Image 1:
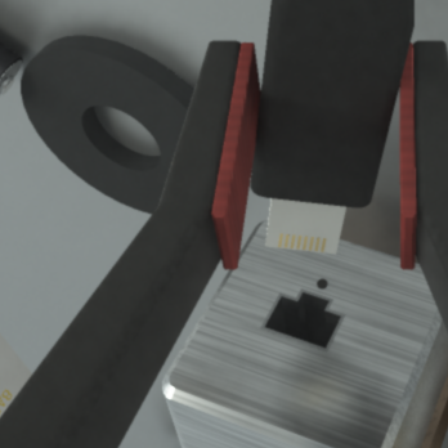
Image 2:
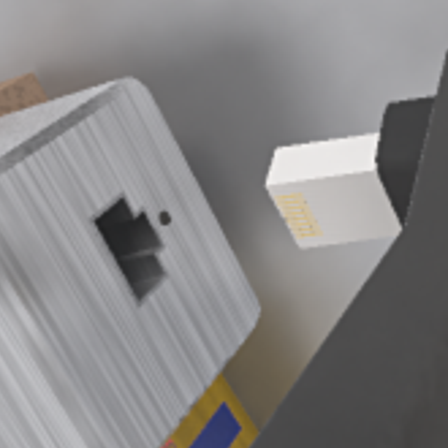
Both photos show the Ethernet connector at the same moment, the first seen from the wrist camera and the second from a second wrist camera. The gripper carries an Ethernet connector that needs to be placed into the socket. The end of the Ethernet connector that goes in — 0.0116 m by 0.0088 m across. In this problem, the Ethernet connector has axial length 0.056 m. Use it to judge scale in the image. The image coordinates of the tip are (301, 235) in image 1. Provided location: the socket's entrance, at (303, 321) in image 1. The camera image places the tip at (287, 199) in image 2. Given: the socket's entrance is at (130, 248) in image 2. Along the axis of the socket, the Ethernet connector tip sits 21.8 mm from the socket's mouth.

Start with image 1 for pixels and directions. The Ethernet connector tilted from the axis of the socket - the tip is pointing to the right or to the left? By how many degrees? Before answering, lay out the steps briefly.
Tip at (301, 235)
30 mm back along its center line: (324, 106)
If it were straight, that would be at (287, 107)
The difference has a component of 36.9 px to the right
At about 6.95 px/mm, that's 36.9 / 6.95 = 5.3 mm
Its tail end leans asin(5.3 / 30) = 10° that way, so its tip points to the left
So: Left, 10 degrees
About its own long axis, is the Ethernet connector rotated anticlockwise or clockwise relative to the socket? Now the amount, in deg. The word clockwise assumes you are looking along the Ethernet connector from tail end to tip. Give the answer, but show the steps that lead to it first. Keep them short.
Across its tip, its midline runs from (266, 231) to (336, 239)
Matched to the socket, that would run from (270, 221) to (333, 248)
So it's rolled about 21° anticlockwise
So: Anticlockwise, 21 degrees
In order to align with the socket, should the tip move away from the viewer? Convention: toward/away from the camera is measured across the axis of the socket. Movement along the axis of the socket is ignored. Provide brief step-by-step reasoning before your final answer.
Image 1: tip at (301, 235), socket at (303, 321)
Image 2: tip at (287, 199), socket at (130, 248)
Let g be the gap along the axis, d the offset away from image 1's camera, and s the offset to the right in image 1
s ≈ 1.5 mm
In image 1 it looks 13.8 mm out along the axis: 0.54 g + 0.84 d - 0.01 s = 13.8
In image 2 it looks 18.9 mm out along the axis: 0.79 g + 0.4 d + 0.47 s = 18.9
Solving: g = 21.8 mm, d = 2.4 mm
So: No
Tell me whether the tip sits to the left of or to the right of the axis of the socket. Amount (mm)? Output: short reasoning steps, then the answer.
Tip at (301, 235), socket at (303, 321)
Gap along the axis ≈ 21.8 mm
Pushed straight in, it lands at (310, 309)
Its miss has a component of 8.5 px to the right
Scale that way ≈ 5.58 px/mm
Offset = 8.5 / 5.58 = 1.5 mm
So: Right, 1.5 mm
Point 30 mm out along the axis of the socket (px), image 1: (290, 217)
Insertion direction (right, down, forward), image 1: [0.00, 0.72, 0.69]
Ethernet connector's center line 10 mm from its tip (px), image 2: (363, 188)
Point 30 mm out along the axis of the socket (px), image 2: (335, 193)
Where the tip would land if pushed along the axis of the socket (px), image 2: (142, 238)
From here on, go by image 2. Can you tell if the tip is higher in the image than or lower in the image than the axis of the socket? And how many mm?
Higher, 0.9 mm
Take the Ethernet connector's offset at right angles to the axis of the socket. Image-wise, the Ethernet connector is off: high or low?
High
